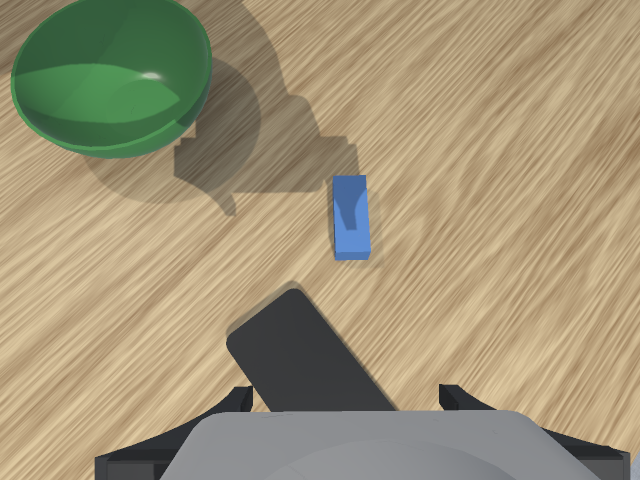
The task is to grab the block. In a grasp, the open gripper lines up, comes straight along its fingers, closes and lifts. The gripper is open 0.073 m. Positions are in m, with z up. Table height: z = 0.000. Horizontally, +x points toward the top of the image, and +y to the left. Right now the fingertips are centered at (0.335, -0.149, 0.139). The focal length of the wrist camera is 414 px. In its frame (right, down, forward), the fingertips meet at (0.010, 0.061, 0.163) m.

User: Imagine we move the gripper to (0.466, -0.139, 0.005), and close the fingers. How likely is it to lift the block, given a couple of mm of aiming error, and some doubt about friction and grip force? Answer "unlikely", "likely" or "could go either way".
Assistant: could go either way
